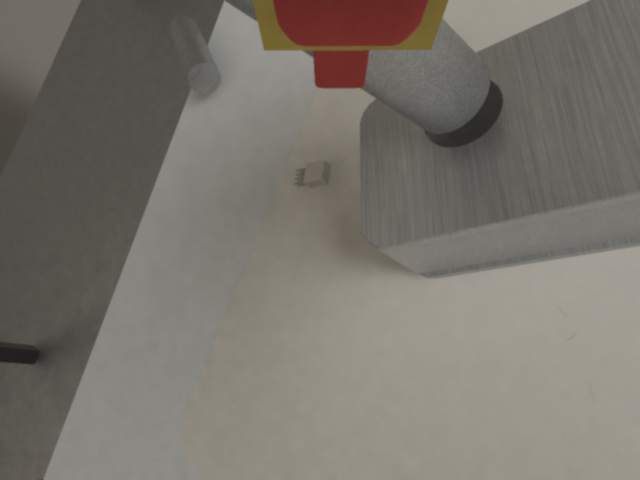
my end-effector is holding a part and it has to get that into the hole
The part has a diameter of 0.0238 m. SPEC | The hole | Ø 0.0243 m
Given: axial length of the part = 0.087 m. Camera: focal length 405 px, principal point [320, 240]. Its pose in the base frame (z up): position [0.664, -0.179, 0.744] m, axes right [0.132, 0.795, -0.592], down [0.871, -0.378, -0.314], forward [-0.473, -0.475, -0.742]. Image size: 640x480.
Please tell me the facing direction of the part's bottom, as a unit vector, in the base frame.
[-0.06, 0.20, -0.98]

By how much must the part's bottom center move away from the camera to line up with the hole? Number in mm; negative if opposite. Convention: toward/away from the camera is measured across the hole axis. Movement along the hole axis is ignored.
-0.2

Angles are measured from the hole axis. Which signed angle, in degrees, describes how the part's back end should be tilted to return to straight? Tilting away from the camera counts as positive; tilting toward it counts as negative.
+2°

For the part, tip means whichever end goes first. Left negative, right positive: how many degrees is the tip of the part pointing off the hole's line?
12°

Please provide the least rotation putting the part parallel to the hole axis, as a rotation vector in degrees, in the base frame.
[-11, -4, 0]

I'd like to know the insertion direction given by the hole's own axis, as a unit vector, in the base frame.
[0.00, 0.00, -1.00]
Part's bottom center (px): [449, 94]
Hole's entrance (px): [460, 111]
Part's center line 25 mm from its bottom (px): [398, 52]
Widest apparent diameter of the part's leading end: 91 px
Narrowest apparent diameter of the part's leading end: 61 px
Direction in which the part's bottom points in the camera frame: [0.73, 0.18, 0.66]
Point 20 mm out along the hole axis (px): [436, 71]
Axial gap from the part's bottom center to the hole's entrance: 9.2 mm
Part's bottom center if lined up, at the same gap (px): [450, 94]
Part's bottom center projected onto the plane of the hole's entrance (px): [460, 111]
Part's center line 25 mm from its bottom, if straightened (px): [413, 34]
